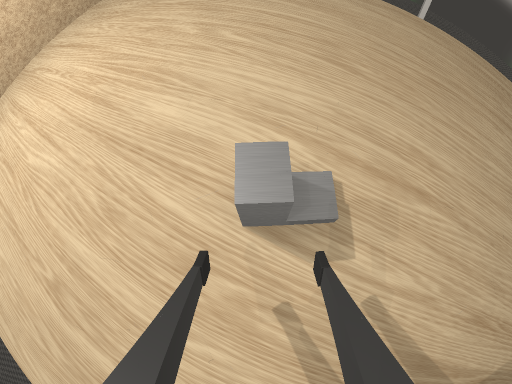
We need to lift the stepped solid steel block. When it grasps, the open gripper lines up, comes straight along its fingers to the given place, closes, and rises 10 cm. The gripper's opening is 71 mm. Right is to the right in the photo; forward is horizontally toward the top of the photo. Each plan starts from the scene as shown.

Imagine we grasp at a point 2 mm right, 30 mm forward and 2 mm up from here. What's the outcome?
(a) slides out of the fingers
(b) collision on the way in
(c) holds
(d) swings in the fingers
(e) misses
e

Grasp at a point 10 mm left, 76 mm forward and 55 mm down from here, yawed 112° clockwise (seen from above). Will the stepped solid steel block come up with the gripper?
No

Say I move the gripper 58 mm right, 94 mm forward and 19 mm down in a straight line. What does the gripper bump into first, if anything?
The stepped solid steel block

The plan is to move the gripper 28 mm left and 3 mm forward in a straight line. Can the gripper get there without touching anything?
Yes
